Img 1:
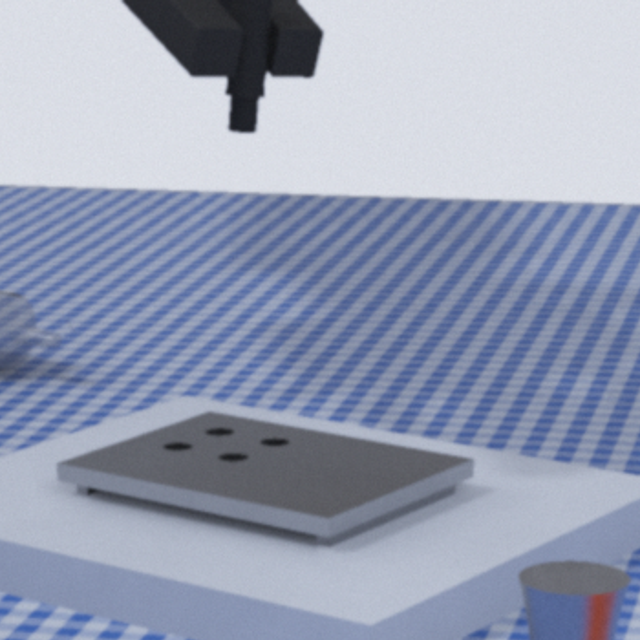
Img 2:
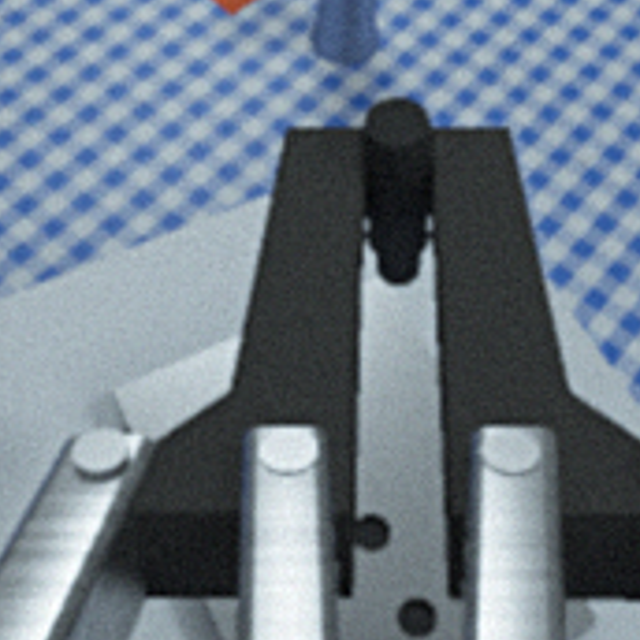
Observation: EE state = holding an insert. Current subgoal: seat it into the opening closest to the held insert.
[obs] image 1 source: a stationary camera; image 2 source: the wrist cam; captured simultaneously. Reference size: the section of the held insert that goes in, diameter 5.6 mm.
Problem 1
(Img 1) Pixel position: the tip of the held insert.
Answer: (242, 131)
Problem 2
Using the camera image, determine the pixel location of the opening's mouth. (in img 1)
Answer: (233, 457)
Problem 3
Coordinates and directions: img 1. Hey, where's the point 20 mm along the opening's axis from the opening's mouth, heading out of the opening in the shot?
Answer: (232, 360)
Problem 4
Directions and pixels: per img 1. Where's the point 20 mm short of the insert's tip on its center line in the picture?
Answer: (250, 24)
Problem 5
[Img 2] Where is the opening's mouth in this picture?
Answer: (371, 532)
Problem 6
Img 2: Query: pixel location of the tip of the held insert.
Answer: (398, 268)
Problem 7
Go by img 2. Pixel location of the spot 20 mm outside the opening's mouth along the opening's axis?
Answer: (379, 472)
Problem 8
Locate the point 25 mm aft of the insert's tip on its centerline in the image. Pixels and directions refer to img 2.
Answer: (397, 133)
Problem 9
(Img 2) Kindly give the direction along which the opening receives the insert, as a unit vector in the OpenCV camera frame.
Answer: [-0.04, 0.70, 0.71]
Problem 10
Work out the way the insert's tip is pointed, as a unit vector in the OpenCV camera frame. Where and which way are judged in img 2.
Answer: [0.03, 0.73, 0.69]
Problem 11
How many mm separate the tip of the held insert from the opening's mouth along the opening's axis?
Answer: 65 mm
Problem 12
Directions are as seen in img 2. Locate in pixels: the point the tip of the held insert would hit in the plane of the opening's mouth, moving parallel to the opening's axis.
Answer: (369, 506)
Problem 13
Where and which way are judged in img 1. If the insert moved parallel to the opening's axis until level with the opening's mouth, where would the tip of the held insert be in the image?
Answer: (243, 462)
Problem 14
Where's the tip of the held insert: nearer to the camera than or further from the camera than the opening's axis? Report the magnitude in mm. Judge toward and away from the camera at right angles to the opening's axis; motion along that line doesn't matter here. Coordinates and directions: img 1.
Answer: nearer, 4 mm
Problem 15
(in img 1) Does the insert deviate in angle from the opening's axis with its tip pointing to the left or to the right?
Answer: left
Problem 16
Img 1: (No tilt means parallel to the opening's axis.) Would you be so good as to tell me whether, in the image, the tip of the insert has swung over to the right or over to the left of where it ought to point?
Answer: It has swung 4° over to the left.
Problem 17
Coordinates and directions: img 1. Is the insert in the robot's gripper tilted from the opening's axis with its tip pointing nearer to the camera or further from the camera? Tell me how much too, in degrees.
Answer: 0°
